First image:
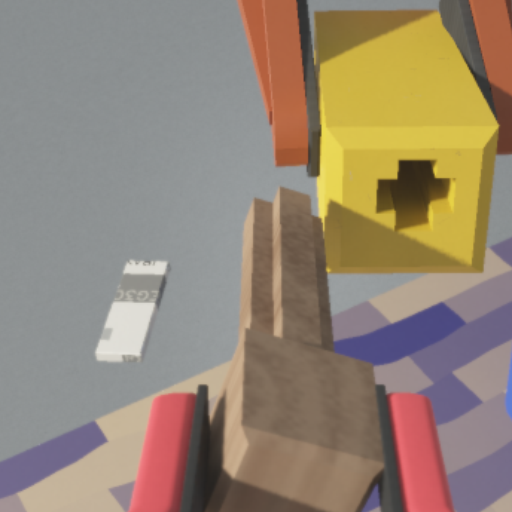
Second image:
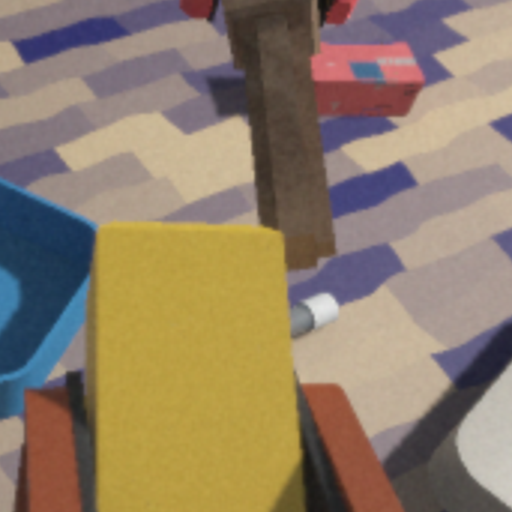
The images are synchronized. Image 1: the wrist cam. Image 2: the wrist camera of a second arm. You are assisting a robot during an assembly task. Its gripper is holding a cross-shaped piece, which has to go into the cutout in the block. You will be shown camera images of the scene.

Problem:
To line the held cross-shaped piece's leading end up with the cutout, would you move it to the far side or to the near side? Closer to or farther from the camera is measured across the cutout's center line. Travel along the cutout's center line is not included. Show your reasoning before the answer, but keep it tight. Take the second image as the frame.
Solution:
The second image: tip at (299, 253), cutout at (172, 247)
The first image: tip at (282, 221), cutout at (415, 196)
Let g be the gap along the axis, d the offset away from the second image's camera, and s the offset to the right in the second image
s ≈ 16.5 mm
In the second image it looks -1.5 mm out along the axis: 0.89 g - 0.46 d + 0.04 s = -1.5
In the first image it looks -1.7 mm out along the axis: 0.42 g + 0.78 d - 0.47 s = -1.7
Solving: g = 1.2 mm, d = 7.1 mm
=> near side
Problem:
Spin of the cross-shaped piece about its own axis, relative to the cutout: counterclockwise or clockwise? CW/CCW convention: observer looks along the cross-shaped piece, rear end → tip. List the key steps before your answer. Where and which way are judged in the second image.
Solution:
Across its tip, its midline runs from (263, 258) to (336, 248)
Matched to the cutout, that would run from (264, 252) to (334, 254)
So it's rolled about 20° clockwise
=> clockwise
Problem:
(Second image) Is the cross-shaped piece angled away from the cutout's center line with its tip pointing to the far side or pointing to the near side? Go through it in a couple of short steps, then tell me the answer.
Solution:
Tip at (299, 253)
30 mm back along its center line: (278, 77)
If it were straight, that would be at (283, 71)
The difference has a component of 5.1 px to the far side
At about 4.26 px/mm, that's 5.1 / 4.26 = 1.2 mm
Its rear end leans asin(1.2 / 30) = 2° that way, so its tip points to the near side
=> near side
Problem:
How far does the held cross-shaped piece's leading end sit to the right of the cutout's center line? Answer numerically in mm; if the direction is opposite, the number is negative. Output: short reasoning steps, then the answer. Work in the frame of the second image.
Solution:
Tip at (299, 253), cutout at (172, 247)
Gap along the axis ≈ 1.3 mm
Pushed straight in, it lands at (300, 262)
Its miss has a component of 126.2 px right
Scale that way ≈ 7.66 px/mm
Offset = 126.2 / 7.66 = 16.5 mm
=> 16.5
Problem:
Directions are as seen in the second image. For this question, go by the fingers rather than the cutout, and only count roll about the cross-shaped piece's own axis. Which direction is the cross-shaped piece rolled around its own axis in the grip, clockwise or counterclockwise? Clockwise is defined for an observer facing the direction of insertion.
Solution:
clockwise
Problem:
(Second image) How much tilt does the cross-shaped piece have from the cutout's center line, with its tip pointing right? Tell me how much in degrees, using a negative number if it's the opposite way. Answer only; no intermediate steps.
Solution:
1
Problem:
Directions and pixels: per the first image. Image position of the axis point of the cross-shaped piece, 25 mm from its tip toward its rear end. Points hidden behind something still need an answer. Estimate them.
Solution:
(285, 323)
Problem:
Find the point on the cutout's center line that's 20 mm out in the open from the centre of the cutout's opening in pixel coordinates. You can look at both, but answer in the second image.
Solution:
(168, 120)
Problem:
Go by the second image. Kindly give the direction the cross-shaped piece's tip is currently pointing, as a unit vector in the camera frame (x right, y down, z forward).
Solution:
[-0.01, 0.92, -0.40]
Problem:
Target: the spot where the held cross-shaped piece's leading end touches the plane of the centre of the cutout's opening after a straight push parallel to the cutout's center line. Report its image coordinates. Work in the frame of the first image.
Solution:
(283, 217)
